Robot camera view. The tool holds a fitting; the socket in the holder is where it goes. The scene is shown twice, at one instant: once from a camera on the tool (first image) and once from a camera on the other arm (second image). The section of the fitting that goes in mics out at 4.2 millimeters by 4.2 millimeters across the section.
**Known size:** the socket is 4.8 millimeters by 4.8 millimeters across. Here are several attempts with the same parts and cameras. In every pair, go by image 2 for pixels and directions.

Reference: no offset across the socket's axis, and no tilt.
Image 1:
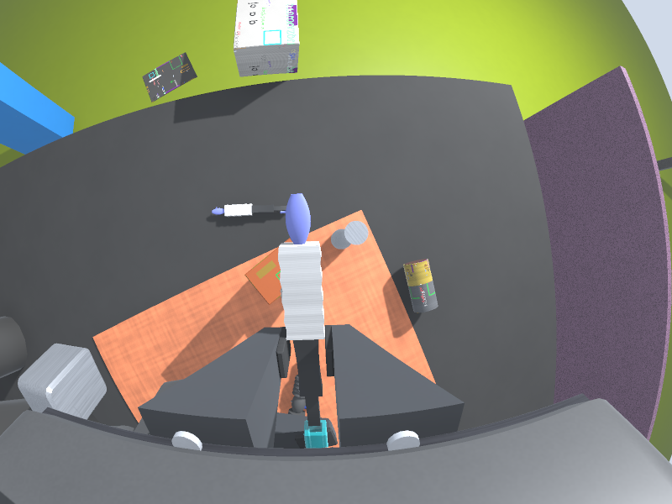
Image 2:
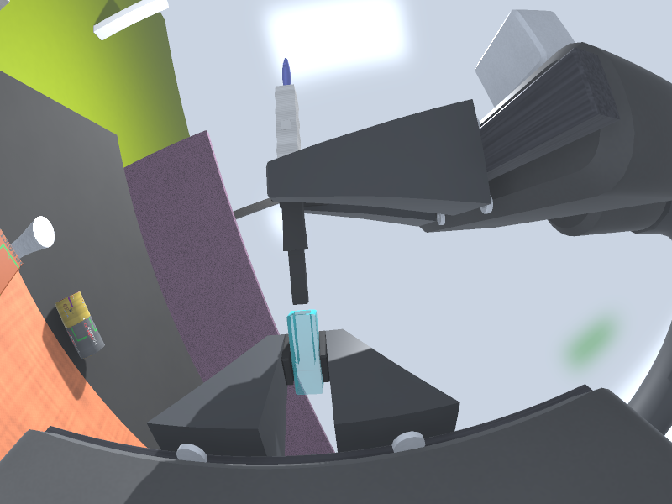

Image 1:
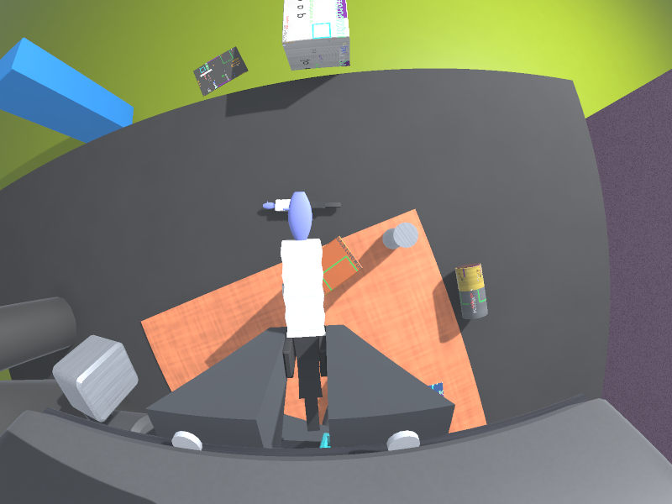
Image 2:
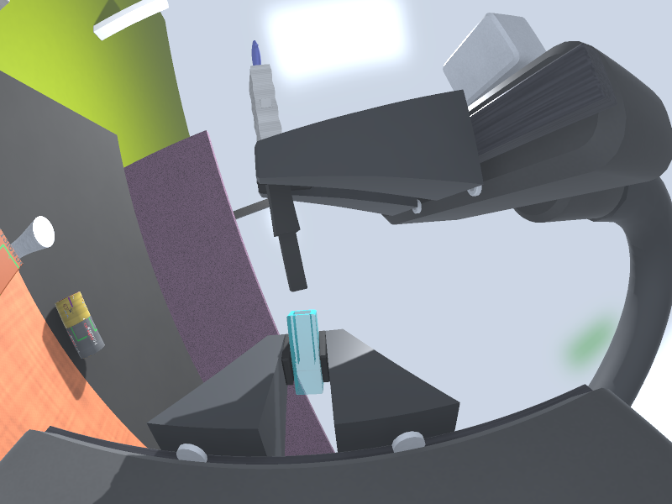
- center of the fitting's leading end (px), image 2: (298, 289)

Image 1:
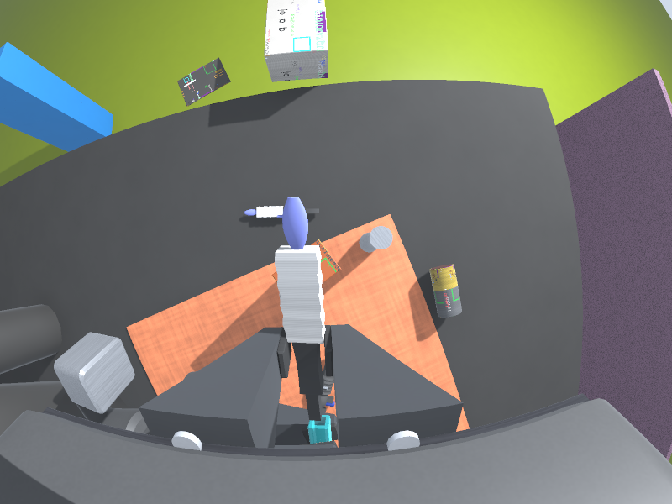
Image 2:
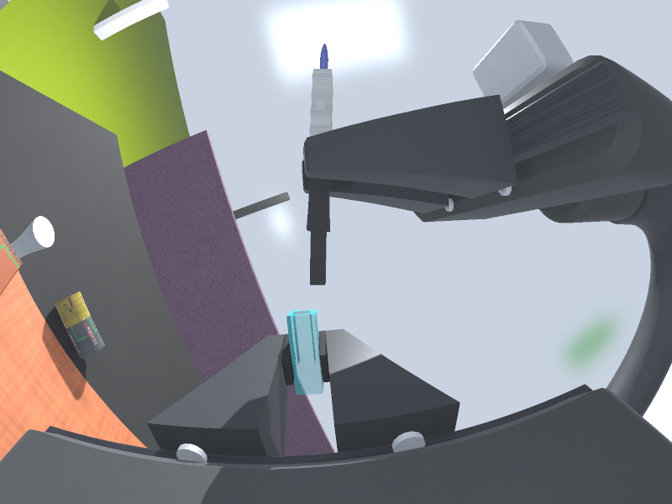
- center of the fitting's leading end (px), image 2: (317, 284)
